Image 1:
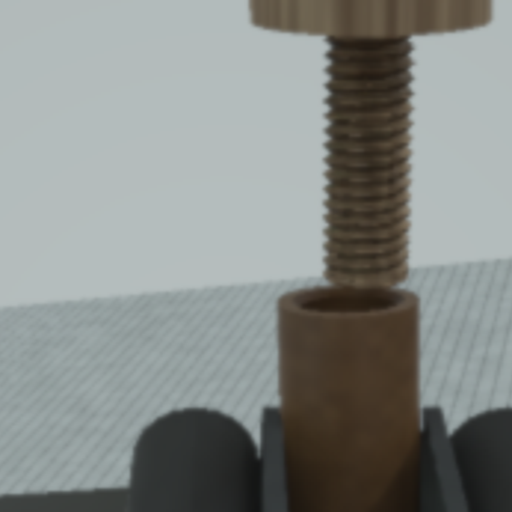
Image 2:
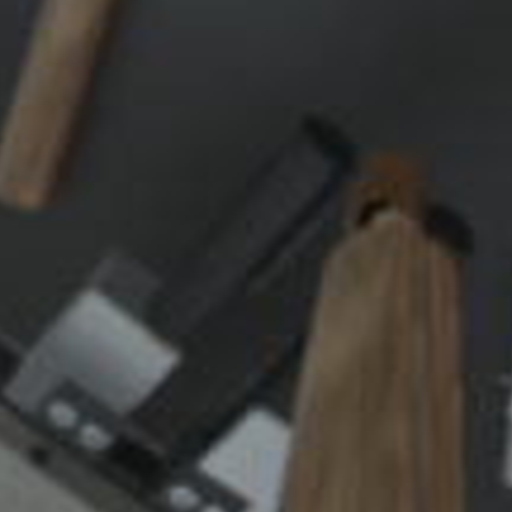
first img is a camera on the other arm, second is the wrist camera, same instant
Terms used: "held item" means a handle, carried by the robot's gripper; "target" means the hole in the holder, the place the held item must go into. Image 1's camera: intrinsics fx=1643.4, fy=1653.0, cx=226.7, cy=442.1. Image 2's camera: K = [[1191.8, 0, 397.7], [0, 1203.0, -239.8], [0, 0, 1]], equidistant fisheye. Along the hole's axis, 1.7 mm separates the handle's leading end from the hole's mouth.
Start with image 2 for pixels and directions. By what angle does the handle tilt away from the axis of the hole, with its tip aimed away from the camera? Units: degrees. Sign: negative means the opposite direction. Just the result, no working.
-4

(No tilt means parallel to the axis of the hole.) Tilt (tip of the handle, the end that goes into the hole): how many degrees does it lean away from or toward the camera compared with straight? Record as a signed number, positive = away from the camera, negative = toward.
-4°

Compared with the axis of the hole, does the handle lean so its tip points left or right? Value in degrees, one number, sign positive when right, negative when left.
1

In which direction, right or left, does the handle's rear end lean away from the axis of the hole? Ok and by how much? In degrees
left, 1 deg

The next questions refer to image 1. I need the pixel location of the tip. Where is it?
[365, 277]

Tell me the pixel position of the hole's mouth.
[347, 299]

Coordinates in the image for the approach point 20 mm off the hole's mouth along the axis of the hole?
[344, 69]

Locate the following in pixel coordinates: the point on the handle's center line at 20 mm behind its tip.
[369, 48]

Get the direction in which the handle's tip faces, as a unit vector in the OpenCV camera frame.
[0.01, 0.93, 0.37]

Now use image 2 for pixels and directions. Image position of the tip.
[393, 228]

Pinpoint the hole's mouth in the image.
[381, 224]

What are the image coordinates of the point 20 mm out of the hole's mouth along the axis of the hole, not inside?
[378, 267]

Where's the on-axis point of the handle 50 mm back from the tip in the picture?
[381, 374]

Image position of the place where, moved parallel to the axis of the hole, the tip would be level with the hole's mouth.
[393, 225]

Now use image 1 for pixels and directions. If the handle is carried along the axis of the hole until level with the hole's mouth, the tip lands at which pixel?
[365, 295]

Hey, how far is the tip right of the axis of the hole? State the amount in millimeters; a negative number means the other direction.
1.6

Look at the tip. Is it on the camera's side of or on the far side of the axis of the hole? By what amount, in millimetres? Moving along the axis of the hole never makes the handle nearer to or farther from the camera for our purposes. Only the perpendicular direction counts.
far side, 1.3 mm

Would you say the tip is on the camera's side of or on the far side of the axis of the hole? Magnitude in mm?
far side, 1.3 mm
